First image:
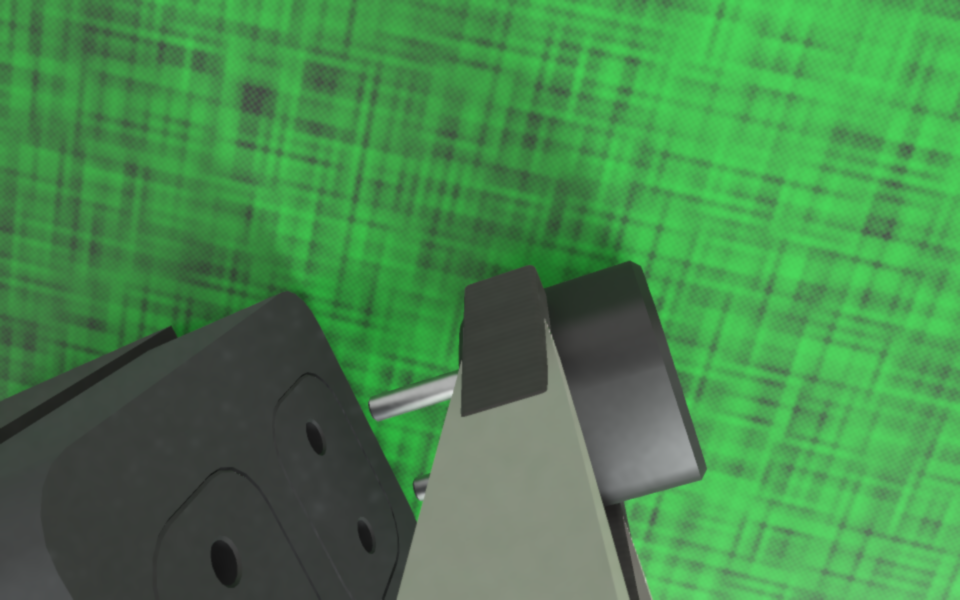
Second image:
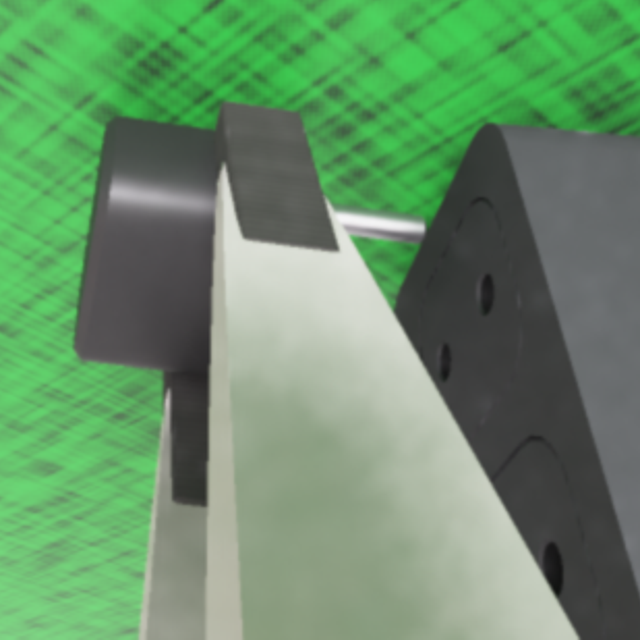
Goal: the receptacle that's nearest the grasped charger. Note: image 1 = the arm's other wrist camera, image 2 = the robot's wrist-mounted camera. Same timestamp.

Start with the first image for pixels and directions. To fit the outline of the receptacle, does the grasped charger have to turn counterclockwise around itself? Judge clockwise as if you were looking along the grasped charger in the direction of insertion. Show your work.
Across its tip, its midline runs from (367, 400) to (420, 498)
Matched to the receptacle, that would run from (370, 390) to (418, 509)
So it's rolled about 17° counterclockwise
So: no
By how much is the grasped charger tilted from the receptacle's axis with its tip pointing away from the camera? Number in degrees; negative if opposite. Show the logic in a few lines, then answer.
If it were straight, the grasped charger would be seen about 70° from end-on
It's seen about 72° from end-on
Its back end leans 72 - 70 = 2° away from the camera, so its tip points toward the camera
So: -2
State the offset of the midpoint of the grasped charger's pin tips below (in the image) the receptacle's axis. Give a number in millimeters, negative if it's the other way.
-2.4
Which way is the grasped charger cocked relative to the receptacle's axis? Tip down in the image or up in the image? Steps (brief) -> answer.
Tip at (395, 451)
30 mm back along its center line: (560, 401)
If it were straight, that would be at (555, 389)
The difference has a component of 13.5 px down in the image
At about 6.08 px/mm, that's 13.5 / 6.08 = 2.2 mm
Its back end leans asin(2.2 / 30) = 4° that way, so its tip points up in the image
So: up
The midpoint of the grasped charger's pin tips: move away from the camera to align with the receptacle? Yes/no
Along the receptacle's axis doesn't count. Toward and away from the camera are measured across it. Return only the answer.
no
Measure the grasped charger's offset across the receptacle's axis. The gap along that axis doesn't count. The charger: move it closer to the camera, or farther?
Closer
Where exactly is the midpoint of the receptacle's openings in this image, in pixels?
(341, 486)
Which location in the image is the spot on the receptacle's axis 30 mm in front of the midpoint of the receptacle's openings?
(507, 423)
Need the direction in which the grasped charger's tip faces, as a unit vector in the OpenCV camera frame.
[-0.94, 0.31, 0.18]
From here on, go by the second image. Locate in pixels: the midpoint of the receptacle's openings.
(463, 328)
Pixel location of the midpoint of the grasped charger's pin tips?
(403, 279)
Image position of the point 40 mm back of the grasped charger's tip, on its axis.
(150, 245)
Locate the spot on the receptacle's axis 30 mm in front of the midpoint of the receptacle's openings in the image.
(265, 311)
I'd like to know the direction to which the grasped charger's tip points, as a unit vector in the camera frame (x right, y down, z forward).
[0.99, 0.14, 0.08]
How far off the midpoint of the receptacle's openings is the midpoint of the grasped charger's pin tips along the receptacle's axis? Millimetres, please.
8.1 mm
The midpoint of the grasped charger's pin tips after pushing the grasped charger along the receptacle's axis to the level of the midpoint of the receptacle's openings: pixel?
(454, 284)
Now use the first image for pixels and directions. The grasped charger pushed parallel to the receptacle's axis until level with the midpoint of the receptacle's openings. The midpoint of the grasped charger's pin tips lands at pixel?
(354, 466)
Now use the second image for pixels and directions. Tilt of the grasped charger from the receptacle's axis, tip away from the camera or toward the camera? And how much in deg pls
away, 4°
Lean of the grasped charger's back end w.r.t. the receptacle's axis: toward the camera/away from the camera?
toward
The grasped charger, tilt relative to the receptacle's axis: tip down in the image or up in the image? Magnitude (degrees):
down, 3°
